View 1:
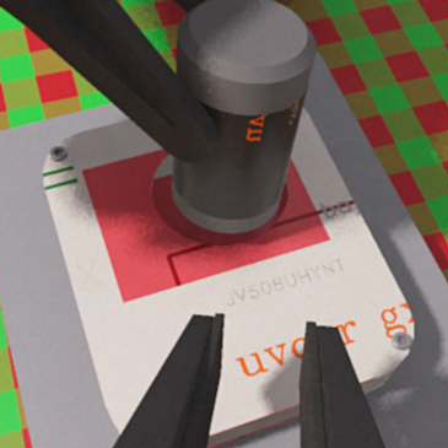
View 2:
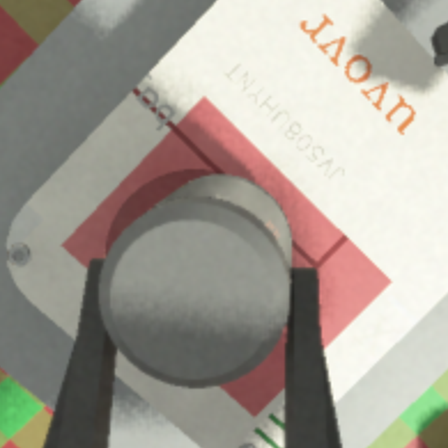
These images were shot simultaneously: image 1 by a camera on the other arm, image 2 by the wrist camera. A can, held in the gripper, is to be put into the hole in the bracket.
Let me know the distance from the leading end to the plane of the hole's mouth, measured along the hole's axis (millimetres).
4 mm

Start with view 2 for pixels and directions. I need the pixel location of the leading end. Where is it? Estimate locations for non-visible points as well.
(222,242)

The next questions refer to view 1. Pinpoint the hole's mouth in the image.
(220,186)

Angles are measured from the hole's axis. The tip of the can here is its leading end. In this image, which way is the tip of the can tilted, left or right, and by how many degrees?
Left, 4 degrees

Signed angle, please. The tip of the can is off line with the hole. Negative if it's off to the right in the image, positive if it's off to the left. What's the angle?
4°

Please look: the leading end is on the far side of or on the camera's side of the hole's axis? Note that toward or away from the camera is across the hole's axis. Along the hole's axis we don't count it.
Camera's side

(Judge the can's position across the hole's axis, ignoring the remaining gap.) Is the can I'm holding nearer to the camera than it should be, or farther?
It's nearer than it should be.

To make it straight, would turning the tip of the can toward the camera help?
No

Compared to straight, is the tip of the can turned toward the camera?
Yes

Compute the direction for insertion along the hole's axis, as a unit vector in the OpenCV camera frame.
[-0.03, 0.43, 0.90]

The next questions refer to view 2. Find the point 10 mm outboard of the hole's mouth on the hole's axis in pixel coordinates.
(197,269)

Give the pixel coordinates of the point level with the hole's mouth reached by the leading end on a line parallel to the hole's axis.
(221,238)

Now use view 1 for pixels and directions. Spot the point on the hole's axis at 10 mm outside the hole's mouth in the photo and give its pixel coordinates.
(220,160)

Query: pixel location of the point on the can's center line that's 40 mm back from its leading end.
(246,48)

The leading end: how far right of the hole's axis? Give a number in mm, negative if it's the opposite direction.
1

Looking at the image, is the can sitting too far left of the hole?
No

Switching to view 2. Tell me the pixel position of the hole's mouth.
(195,258)

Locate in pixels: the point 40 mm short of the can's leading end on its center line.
(195,293)

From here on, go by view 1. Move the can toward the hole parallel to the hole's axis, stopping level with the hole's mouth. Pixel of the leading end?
(225,206)

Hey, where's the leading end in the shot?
(225,196)

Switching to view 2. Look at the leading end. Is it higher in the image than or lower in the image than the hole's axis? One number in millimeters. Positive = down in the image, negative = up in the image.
-4

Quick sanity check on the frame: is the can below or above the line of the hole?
Above
